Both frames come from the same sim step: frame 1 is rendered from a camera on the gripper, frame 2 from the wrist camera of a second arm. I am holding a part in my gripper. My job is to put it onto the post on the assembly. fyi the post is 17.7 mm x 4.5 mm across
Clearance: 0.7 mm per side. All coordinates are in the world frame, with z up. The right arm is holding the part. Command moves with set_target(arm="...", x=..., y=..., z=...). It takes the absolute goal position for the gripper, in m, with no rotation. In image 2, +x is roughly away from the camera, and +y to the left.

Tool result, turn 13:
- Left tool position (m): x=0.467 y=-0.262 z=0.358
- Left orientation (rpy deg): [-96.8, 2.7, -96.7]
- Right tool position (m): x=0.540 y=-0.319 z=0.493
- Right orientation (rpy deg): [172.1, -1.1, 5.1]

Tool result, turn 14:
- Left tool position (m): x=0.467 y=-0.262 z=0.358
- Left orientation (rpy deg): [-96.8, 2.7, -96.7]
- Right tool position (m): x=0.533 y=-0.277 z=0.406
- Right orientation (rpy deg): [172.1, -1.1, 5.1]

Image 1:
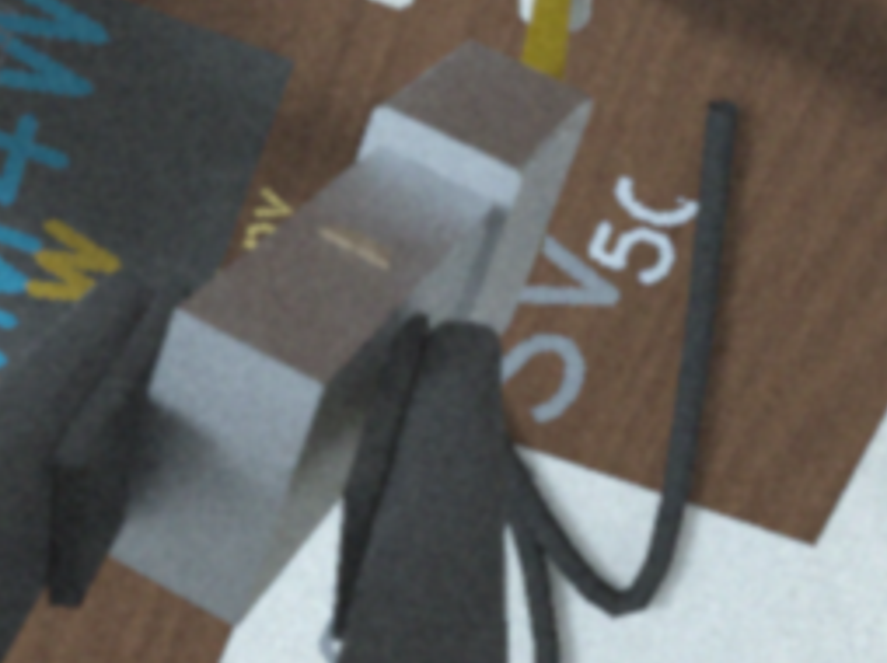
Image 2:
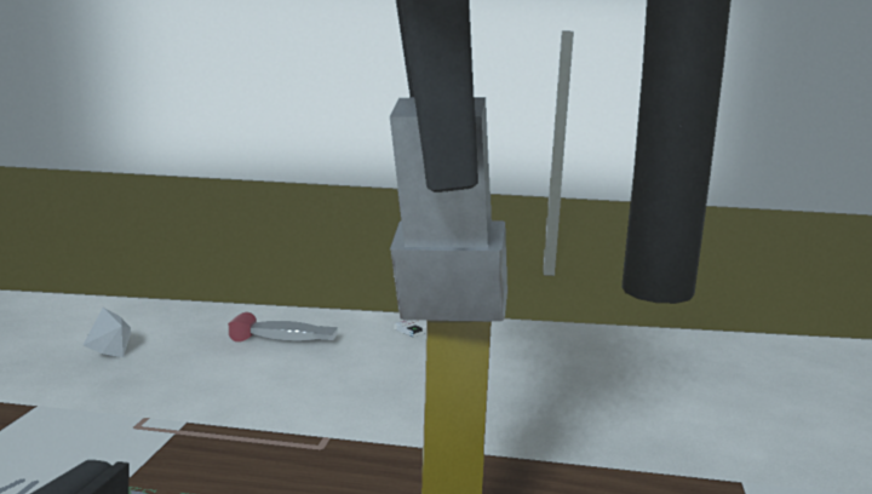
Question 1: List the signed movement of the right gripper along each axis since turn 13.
x=-0.007 y=0.042 z=-0.087
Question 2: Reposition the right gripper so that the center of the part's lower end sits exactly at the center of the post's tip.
set_target(arm="right", x=0.537, y=-0.278, z=0.400)
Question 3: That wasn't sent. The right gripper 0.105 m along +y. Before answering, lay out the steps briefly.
Now at x=0.533 y=-0.277 z=0.406
Move by x=0.000 y=0.105 z=0.000
x: 0.533 + 0.000 = 0.533
y: -0.277 + 0.105 = -0.172
z: 0.406 + 0.000 = 0.406
Answer: set_target(arm="right", x=0.533, y=-0.172, z=0.406)
